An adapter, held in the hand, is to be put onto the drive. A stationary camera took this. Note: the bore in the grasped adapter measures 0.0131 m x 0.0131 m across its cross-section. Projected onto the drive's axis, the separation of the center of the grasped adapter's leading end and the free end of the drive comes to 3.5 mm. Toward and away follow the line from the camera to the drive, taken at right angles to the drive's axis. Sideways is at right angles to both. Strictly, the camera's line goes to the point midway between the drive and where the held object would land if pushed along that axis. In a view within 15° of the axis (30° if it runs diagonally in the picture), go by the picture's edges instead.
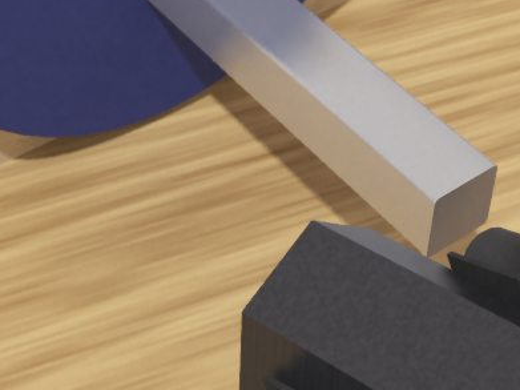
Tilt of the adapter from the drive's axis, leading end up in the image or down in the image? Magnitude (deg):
14° down
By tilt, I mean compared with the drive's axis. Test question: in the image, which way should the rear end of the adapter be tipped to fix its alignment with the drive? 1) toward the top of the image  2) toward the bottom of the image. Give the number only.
2
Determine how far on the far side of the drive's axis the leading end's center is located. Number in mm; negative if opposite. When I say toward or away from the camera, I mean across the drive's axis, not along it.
-21
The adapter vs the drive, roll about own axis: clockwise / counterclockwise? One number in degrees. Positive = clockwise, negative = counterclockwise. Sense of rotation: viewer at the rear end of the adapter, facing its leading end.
10
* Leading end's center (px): (305, 314)
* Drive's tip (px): (462, 211)
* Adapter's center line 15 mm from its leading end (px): (395, 365)
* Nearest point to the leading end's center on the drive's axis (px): (478, 226)
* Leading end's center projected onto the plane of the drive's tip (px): (288, 297)
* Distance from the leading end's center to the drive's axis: 33 mm
